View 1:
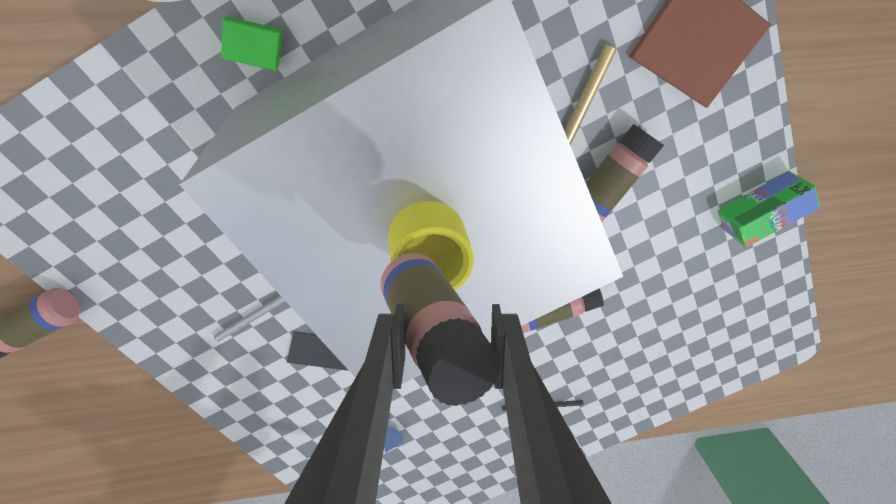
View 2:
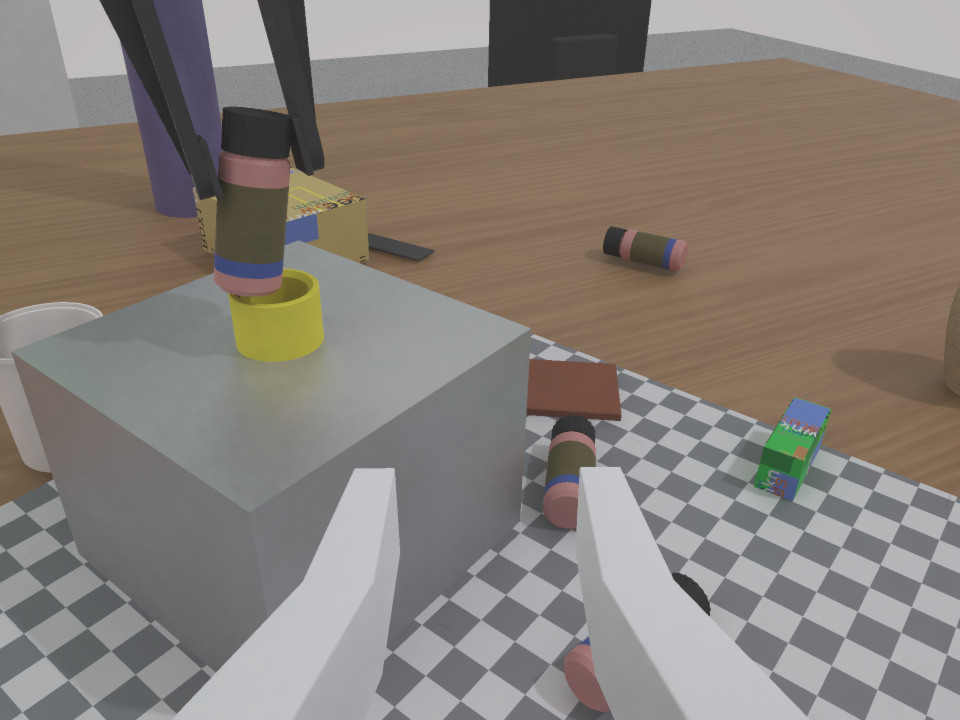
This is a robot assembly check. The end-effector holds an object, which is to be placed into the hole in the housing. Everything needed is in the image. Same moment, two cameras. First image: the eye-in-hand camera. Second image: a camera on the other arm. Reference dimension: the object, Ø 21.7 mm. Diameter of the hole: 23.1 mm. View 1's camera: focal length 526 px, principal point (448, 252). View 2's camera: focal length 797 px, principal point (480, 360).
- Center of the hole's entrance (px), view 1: (432, 264)
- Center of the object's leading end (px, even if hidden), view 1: (408, 278)
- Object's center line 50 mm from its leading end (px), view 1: (456, 360)
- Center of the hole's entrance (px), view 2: (273, 286)
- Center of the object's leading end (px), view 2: (247, 287)
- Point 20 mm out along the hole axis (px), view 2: (266, 231)
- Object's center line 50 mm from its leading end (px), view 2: (256, 134)
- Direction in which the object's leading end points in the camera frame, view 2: [-0.16, 0.92, 0.36]
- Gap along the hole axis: 2.7 mm
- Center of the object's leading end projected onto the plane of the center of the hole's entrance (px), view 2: (248, 295)
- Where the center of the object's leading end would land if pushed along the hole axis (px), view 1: (408, 274)

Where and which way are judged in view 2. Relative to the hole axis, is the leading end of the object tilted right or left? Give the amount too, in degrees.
Left, 11 degrees

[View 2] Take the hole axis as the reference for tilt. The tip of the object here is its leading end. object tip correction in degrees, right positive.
11

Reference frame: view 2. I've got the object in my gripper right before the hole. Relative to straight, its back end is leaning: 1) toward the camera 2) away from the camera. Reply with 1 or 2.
2

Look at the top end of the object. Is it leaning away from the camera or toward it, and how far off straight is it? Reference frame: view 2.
Away from the camera, 7 degrees

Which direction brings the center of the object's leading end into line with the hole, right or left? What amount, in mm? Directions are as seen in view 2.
Right, 8.5 mm

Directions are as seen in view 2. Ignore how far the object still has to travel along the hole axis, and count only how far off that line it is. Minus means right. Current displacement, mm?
8.5 mm

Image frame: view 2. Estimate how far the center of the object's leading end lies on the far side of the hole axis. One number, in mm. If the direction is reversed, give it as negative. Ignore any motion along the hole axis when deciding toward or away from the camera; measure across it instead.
-4.7

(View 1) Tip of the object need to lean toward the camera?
Yes

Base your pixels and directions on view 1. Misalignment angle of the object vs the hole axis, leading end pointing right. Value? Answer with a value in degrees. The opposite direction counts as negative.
-12

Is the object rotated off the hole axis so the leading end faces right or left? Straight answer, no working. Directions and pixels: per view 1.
Left

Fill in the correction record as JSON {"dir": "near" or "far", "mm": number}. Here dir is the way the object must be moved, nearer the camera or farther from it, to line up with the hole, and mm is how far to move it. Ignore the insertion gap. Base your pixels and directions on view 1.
{"dir": "near", "mm": 2.4}

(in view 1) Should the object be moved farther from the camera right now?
No
